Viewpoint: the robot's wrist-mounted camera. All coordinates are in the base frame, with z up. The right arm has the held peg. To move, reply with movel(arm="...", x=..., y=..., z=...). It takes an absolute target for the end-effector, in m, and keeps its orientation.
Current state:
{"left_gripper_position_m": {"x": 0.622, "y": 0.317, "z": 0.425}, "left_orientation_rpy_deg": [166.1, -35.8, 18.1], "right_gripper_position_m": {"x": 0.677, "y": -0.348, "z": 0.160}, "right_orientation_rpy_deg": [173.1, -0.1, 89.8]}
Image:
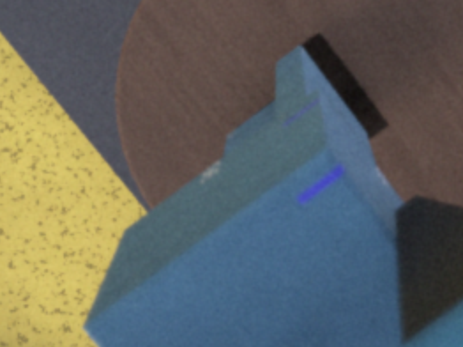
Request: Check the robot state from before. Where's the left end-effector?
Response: {"x": 0.622, "y": 0.317, "z": 0.425}
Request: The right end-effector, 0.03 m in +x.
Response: movel(arm="right", x=0.707, y=-0.348, z=0.160)
